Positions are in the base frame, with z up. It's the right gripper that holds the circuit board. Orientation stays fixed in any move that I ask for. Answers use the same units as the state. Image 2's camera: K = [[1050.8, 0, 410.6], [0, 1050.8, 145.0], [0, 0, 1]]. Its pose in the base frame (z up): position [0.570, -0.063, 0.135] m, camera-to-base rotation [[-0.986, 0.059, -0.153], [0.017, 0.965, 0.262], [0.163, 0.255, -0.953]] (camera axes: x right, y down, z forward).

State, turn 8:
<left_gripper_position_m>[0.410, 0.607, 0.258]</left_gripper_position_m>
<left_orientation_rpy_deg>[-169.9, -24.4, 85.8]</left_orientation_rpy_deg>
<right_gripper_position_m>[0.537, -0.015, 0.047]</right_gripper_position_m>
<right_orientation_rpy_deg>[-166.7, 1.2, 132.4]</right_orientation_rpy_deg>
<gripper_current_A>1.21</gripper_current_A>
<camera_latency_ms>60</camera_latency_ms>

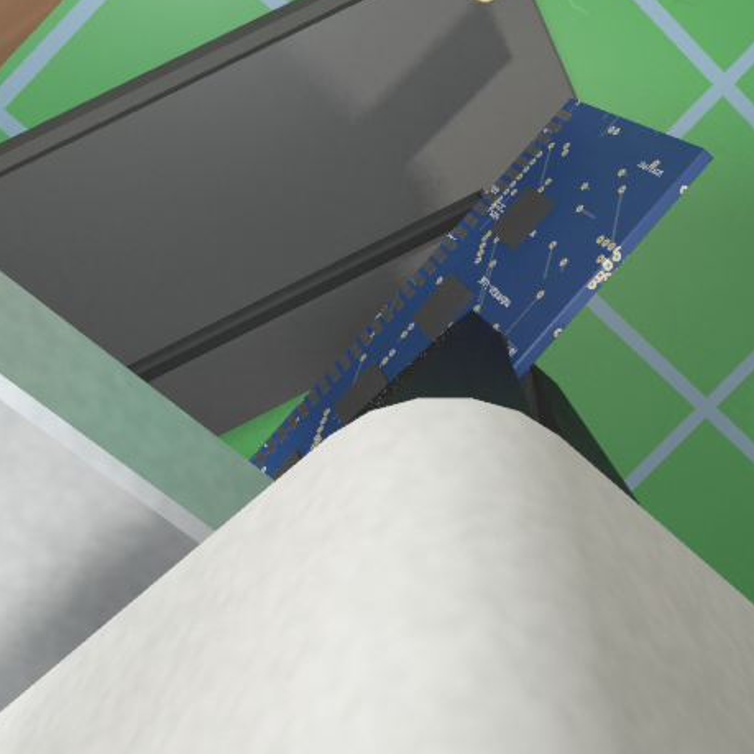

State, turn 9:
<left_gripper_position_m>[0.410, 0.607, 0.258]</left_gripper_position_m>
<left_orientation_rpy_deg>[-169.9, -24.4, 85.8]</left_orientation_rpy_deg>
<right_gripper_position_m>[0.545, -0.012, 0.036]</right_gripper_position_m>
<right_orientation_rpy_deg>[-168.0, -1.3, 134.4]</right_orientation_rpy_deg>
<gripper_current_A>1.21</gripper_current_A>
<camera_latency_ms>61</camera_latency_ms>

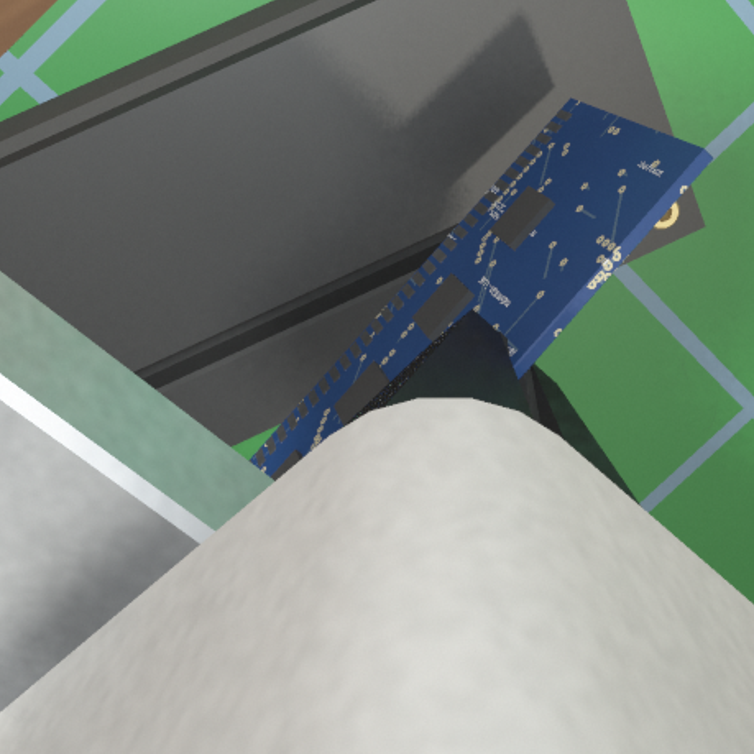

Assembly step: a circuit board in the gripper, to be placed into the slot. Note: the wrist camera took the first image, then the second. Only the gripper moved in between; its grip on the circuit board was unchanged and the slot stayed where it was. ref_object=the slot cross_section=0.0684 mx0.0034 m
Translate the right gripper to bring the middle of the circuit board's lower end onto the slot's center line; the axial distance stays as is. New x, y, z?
[0.554, -0.008, 0.036]
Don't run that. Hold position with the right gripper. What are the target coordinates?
[0.545, -0.012, 0.036]
